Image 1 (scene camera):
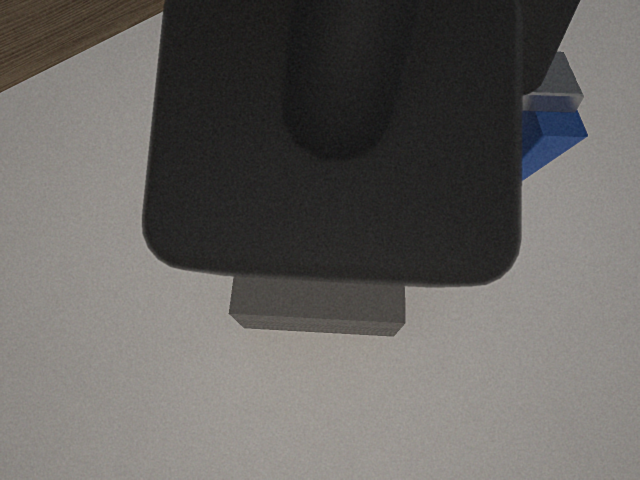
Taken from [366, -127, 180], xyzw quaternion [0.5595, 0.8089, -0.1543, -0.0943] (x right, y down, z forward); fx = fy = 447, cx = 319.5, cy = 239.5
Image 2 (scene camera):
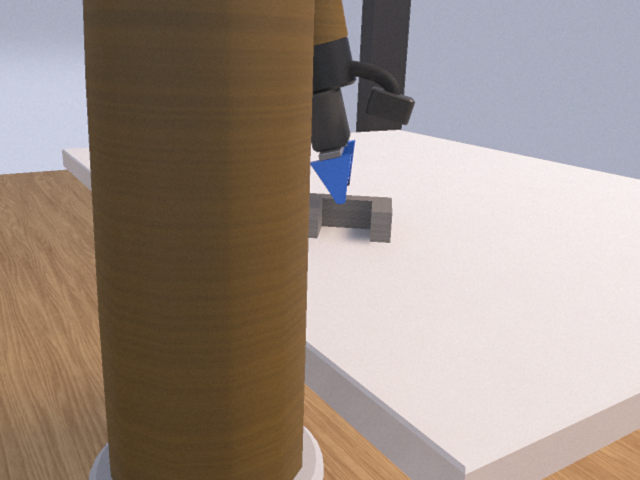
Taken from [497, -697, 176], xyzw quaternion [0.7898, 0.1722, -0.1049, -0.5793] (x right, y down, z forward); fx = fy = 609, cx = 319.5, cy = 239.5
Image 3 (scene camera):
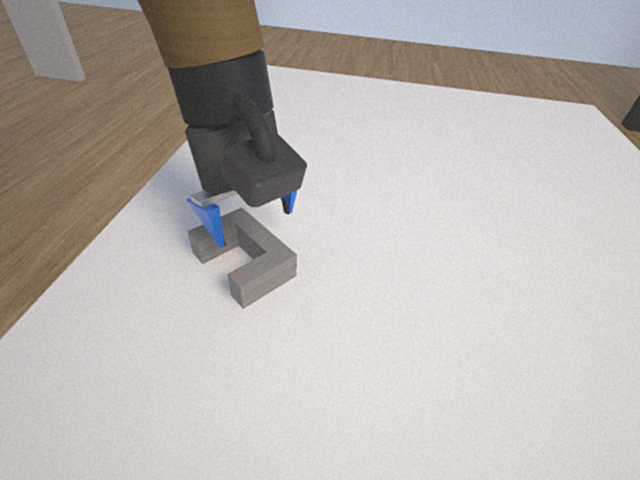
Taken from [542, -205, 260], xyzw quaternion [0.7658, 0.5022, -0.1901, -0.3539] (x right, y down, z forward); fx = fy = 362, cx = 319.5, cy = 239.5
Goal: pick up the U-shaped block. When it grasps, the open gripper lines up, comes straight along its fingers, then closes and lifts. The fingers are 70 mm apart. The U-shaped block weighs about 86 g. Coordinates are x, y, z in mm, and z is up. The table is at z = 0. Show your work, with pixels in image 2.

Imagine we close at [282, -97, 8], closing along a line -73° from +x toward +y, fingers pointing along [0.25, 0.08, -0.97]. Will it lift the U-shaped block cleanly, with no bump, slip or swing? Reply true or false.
Open fingertips: [348, 216] and [352, 200]
Their height above the table: 8 mm
Way in: a finger hits the U-shaped block at [340, 196].
Answer: false
